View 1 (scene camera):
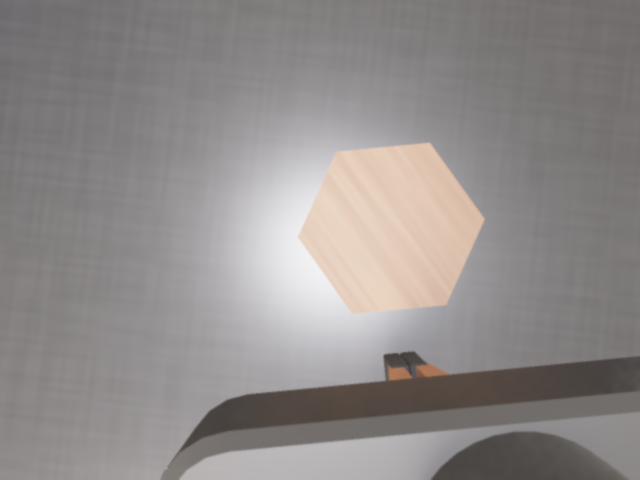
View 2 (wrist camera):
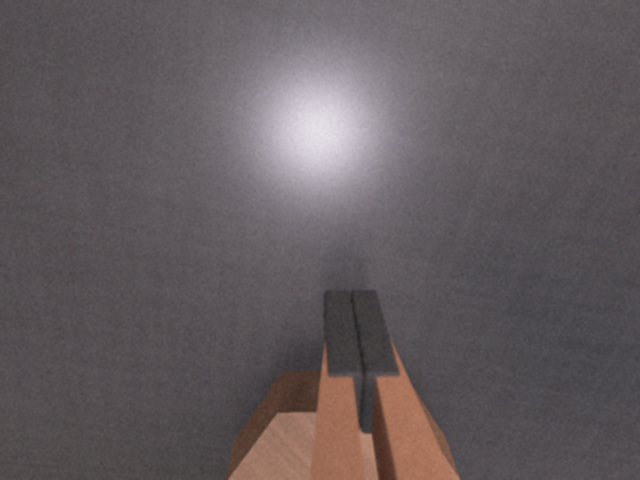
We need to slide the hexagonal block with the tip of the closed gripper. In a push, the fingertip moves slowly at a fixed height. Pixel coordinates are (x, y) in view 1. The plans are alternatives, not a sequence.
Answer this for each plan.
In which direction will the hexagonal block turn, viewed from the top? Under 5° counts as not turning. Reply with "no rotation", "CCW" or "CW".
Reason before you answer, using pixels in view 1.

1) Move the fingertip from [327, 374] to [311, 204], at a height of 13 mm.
Center of mass: [388, 228]
Looking along the push, its line passes 36 mm left of the center of mass.
Pushing on the left turns it clockwise.
Answer: CW

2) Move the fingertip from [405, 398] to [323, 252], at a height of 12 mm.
Center of mass: [388, 228]
Looking along the push, its line passes 33 mm left of the center of mass.
Pushing on the left turns it clockwise.
Answer: CW

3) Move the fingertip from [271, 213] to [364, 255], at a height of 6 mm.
Center of mass: [388, 228]
Looking along the push, its line passes 17 mm right of the center of mass.
Pushing on the right turns it counterclockwise.
Answer: CCW

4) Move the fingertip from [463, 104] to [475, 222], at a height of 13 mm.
Center of mass: [388, 228]
Looking along the push, its line passes 41 mm left of the center of mass.
Pushing on the left turns it clockwise.
Answer: CW

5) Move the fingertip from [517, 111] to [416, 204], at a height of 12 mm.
Center of mass: [388, 228]
The line of the push goes through the center of mass.
That leaves almost no lever to turn it.
Answer: no rotation

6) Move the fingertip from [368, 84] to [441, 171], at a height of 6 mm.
Center of mass: [388, 228]
Looking along the push, its line passes 38 mm left of the center of mass.
Pushing on the left turns it clockwise.
Answer: CW
